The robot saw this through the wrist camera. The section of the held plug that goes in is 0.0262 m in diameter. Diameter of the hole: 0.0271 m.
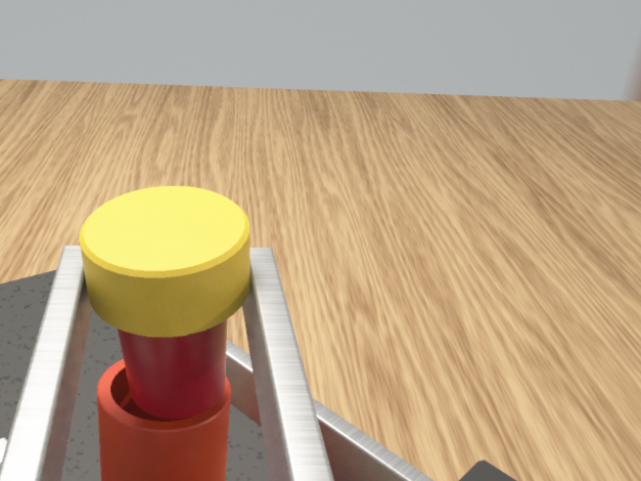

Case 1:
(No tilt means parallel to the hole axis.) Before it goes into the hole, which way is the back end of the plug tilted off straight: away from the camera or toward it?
The back end is tilted 7° toward the camera.
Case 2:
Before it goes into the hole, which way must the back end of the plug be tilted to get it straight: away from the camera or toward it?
The back end must be tilted 7° away from the camera.
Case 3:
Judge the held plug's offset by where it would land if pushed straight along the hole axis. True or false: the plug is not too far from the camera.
True
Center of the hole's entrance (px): (164, 387)
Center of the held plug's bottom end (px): (177, 384)
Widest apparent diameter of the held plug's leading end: 95 px
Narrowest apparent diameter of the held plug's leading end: 66 px
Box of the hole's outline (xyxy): [110, 356, 217, 421]
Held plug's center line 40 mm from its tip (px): (166, 250)
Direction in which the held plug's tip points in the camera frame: [0.06, 0.81, 0.59]
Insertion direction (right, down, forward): [-0.02, 0.87, 0.49]
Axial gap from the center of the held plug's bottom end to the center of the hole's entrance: 1.8 mm
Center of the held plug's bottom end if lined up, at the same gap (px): (164, 381)
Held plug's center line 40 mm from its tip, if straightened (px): (180, 239)
